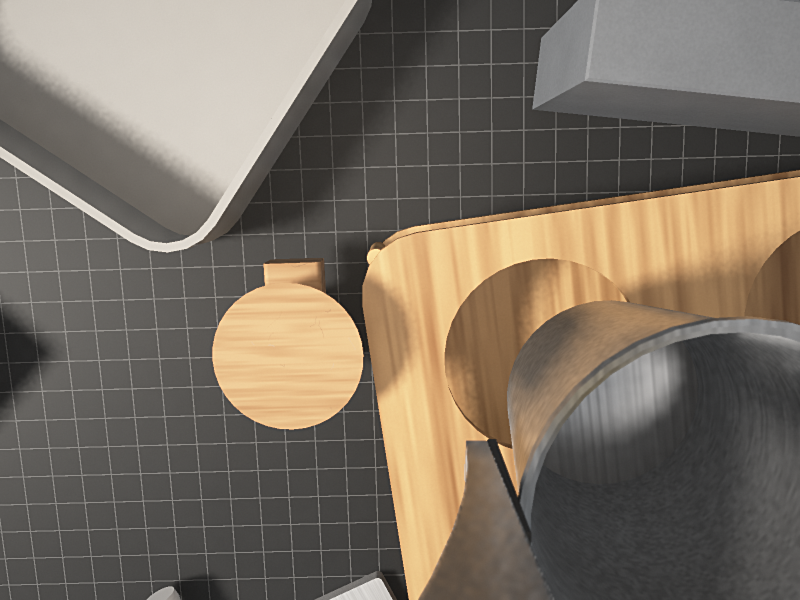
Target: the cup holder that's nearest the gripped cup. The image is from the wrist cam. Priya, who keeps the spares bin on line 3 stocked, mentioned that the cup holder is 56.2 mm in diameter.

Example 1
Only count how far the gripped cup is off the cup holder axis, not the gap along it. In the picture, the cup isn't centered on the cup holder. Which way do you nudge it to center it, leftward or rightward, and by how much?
Leftward, 11.2 mm
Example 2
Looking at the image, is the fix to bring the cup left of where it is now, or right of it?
The fix is to bring it left.
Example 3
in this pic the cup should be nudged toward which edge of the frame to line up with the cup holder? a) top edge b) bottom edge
a
